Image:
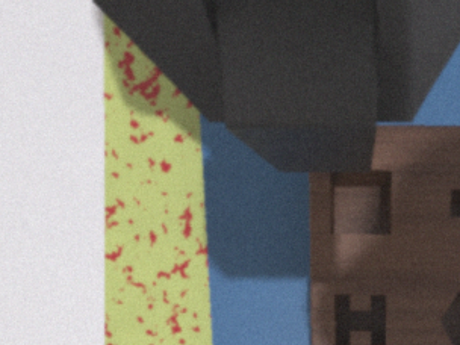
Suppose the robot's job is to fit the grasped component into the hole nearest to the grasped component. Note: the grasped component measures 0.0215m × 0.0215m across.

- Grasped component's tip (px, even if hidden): (323, 119)
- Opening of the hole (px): (360, 202)
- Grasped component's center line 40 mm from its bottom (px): (296, 33)
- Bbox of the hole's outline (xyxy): [330, 169, 391, 234]
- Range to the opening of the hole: 17.0 cm
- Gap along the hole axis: 6.63 cm
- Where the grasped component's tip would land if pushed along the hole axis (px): (341, 203)
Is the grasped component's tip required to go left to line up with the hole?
No
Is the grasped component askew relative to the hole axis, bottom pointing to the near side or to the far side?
Far side
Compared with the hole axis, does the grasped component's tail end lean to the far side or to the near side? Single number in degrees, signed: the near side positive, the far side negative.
11
